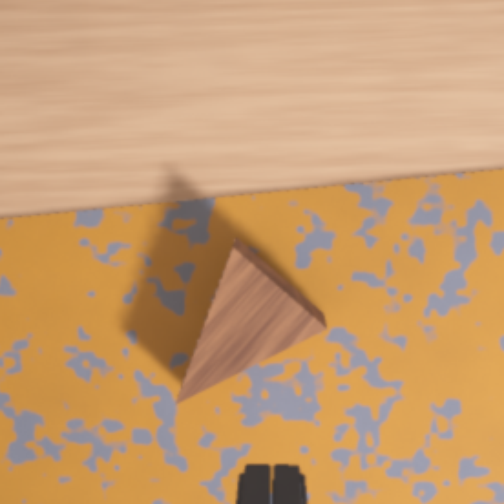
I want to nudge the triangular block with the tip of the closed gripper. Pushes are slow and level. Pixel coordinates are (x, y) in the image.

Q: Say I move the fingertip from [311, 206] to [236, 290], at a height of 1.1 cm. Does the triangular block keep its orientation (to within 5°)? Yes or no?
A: No
